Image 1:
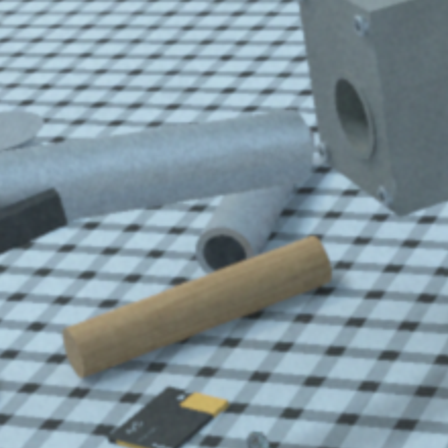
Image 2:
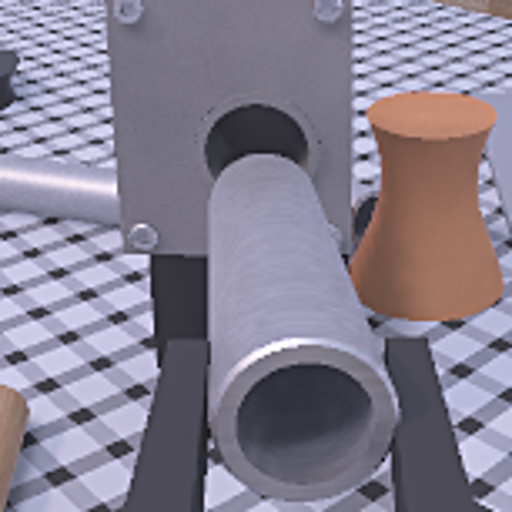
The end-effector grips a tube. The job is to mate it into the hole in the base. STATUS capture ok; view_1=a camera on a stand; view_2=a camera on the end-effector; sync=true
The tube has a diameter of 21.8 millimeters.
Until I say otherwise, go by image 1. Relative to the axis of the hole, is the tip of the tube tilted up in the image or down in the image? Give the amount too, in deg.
8 degrees down
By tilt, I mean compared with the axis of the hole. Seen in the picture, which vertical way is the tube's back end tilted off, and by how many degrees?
Up, 8°
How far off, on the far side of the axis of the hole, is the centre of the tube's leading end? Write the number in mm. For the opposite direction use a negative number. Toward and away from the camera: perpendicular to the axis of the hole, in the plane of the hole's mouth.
-0.7
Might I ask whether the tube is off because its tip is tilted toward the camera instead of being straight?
No
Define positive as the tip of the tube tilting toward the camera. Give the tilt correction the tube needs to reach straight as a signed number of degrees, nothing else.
9
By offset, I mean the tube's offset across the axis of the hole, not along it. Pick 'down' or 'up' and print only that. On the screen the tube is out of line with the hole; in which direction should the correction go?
up
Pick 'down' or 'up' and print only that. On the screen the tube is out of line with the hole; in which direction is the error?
down
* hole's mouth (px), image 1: (351, 115)
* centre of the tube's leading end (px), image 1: (294, 146)
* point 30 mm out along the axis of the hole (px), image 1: (261, 143)
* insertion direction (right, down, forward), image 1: [0.90, -0.26, 0.35]
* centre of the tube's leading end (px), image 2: (263, 205)
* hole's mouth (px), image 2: (256, 152)
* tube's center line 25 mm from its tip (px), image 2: (270, 241)
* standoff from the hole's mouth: 20.6 mm
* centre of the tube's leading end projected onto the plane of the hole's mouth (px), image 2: (266, 164)
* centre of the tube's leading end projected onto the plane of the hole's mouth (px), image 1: (356, 126)
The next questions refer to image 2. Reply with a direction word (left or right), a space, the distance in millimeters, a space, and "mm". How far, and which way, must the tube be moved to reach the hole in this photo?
left 2.5 mm
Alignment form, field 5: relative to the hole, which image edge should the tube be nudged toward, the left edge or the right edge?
Left edge
